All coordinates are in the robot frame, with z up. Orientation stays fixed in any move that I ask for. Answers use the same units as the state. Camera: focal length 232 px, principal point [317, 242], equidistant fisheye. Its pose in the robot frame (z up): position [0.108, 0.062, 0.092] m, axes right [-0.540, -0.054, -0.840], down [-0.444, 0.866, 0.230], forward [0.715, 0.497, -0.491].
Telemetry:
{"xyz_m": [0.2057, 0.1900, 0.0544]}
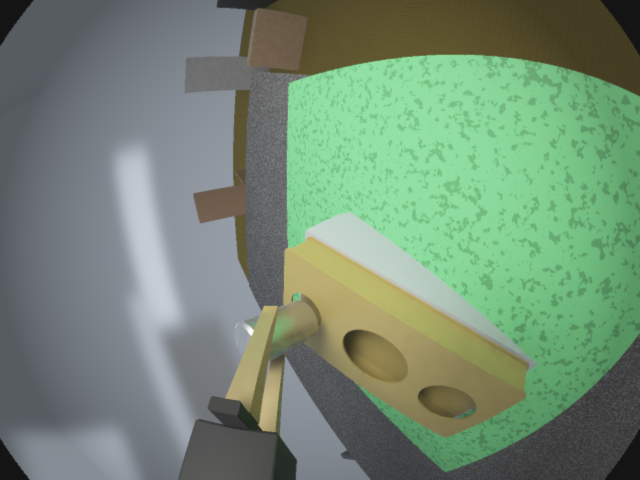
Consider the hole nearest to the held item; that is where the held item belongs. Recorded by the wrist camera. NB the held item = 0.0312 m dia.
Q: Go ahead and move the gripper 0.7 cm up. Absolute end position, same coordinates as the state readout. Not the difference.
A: [0.2057, 0.1900, 0.0614]
